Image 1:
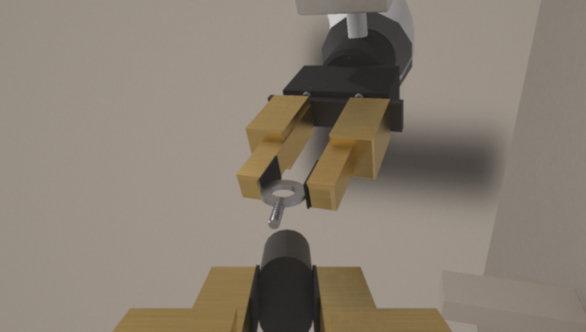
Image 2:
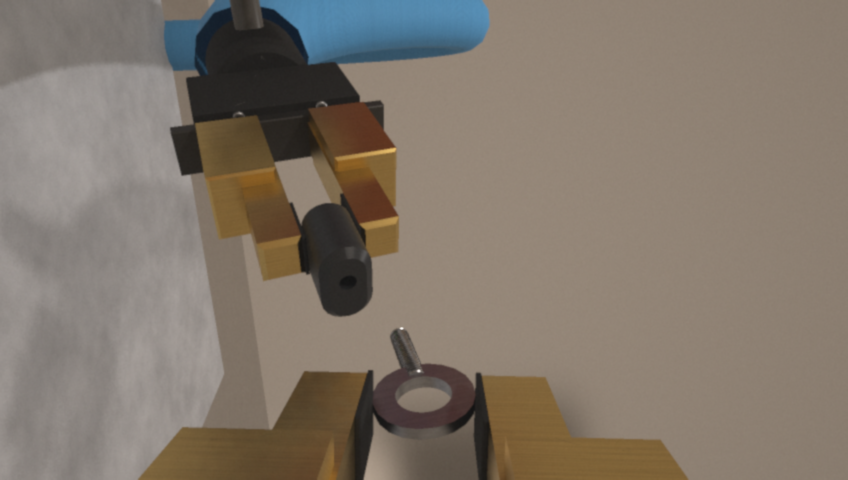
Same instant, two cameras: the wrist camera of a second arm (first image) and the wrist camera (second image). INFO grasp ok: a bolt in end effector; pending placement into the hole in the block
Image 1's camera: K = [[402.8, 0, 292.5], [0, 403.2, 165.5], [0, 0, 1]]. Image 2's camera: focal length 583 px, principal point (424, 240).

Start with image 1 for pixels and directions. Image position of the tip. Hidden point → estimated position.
(273, 224)

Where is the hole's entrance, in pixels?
(287, 257)

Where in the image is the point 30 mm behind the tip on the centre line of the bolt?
(284, 190)

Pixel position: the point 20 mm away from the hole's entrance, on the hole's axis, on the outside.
(288, 238)

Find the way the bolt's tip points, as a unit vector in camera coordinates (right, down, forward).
[-0.13, 0.43, -0.89]

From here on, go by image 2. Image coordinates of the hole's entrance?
(348, 282)

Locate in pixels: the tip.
(399, 335)

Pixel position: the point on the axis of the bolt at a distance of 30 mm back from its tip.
(427, 407)

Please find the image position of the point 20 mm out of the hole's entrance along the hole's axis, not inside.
(368, 329)

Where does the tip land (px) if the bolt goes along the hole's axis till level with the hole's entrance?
(367, 270)

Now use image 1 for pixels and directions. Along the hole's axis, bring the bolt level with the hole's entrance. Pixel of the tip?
(270, 249)

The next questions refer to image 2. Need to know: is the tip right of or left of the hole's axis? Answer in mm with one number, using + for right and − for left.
7

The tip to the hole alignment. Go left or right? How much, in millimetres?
Left, 7 mm

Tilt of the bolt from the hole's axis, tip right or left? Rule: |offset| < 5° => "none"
none

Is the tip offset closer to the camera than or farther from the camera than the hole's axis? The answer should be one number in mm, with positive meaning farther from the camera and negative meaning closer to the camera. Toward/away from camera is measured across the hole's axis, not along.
-1

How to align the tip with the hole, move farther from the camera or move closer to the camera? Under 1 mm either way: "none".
Farther

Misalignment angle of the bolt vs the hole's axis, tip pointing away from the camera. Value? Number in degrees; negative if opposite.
17

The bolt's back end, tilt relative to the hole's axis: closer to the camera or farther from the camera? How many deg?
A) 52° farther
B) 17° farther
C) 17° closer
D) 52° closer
C

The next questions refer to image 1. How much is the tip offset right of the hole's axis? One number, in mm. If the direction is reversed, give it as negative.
-6

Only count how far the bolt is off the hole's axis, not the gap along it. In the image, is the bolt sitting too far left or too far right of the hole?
Left
